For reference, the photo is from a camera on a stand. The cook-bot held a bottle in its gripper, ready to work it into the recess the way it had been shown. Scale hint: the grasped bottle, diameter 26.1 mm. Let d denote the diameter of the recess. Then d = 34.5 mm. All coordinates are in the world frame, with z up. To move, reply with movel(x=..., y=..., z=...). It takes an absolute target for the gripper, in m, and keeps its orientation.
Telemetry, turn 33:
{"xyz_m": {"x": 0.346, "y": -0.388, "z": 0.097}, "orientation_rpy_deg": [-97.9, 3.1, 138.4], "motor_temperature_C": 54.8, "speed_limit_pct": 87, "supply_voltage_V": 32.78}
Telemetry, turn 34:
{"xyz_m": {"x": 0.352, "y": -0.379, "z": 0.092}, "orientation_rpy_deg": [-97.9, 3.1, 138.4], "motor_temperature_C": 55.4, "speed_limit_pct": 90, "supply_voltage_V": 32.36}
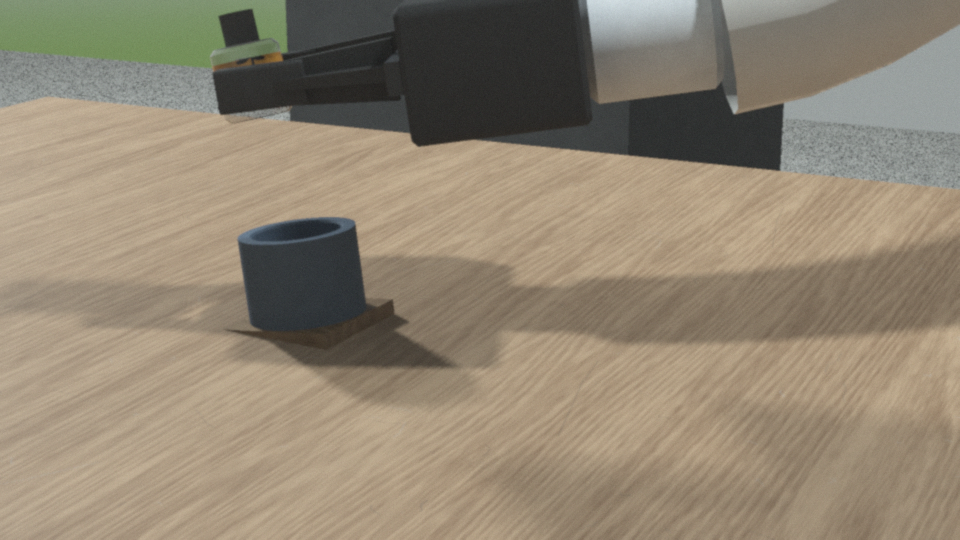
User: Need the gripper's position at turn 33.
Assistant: {"x": 0.346, "y": -0.388, "z": 0.097}

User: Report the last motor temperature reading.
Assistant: 55.4 C

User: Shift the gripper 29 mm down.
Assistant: movel(x=0.352, y=-0.379, z=0.063)
